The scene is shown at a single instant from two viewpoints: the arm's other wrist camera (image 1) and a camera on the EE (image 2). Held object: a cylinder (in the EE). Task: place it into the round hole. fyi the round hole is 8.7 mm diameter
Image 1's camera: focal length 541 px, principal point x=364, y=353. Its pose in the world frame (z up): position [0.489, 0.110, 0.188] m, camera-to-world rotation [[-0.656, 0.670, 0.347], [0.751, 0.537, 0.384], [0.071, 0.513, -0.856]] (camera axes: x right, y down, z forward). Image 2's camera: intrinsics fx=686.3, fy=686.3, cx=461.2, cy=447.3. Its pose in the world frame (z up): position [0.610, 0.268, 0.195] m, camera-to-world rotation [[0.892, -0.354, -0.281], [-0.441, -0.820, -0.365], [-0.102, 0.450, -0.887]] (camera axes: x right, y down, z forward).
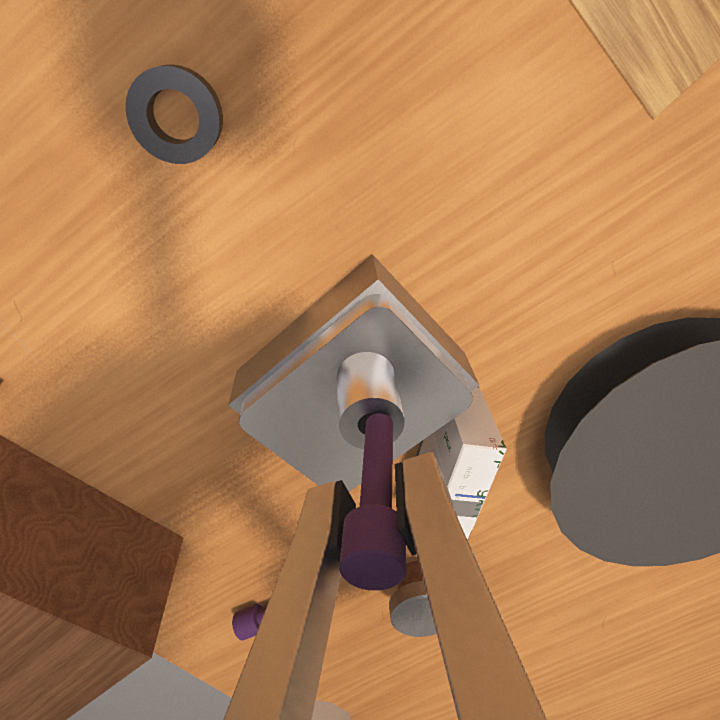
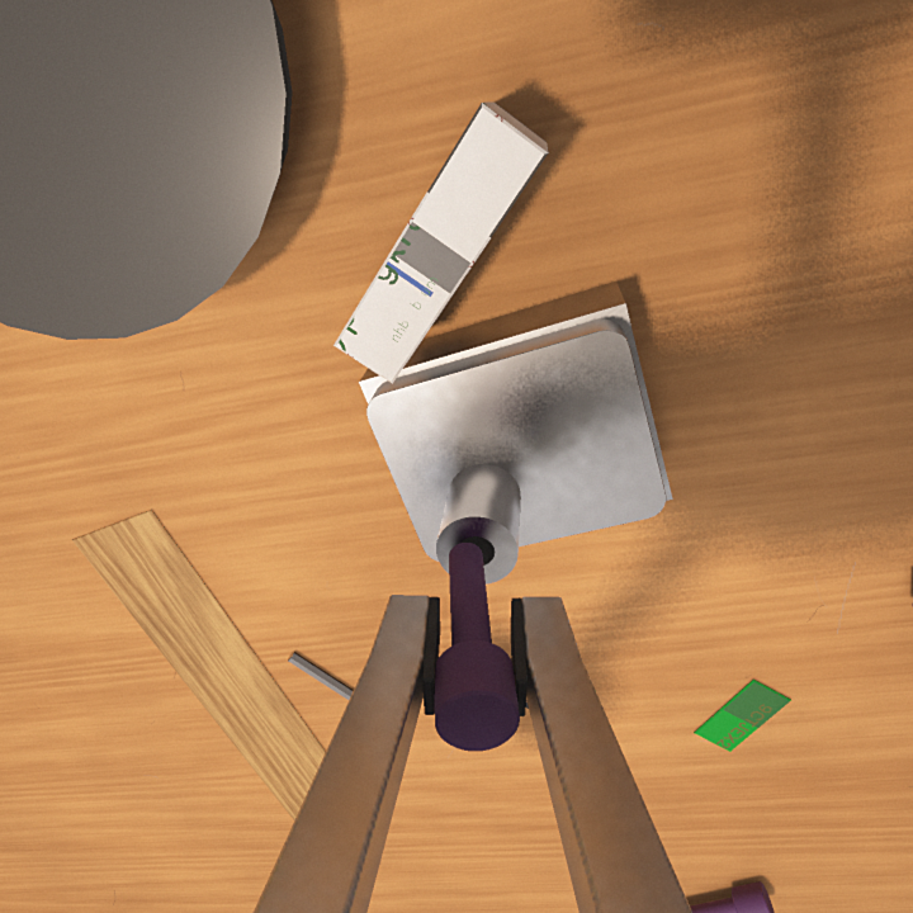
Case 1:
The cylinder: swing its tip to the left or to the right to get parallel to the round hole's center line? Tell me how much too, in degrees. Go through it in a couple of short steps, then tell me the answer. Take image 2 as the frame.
Tip at x=465, y=556
30 mm back along its center line: x=471, y=645
If it were straight, that would be at x=451, y=645
The difference has a component of 20.6 px to the right
At about 5.03 px/mm, that's 20.6 / 5.03 = 4.1 mm
Its tail end leans asin(4.1 / 30) = 8° that way, so its tip points to the left
So: 8° right
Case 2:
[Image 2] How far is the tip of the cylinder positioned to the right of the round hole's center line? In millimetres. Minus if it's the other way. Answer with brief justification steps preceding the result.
Tip at x=465, y=556, round hole at x=476, y=551
Gap along the axis ≈ 1.6 mm
Pushed straight in, it lands at x=466, y=552
Its miss has a component of 10.3 px to the left
Scale that way ≈ 4.17 px/mm
Offset = 10.3 / 4.17 = 2.5 mm
So: -2.5
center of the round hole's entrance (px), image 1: x=371, y=424
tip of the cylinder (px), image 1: x=379, y=423
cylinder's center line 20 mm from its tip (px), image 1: x=377, y=474
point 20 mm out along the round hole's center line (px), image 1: x=378, y=471
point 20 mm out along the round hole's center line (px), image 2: x=469, y=606
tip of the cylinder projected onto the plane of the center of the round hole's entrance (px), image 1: x=379, y=420
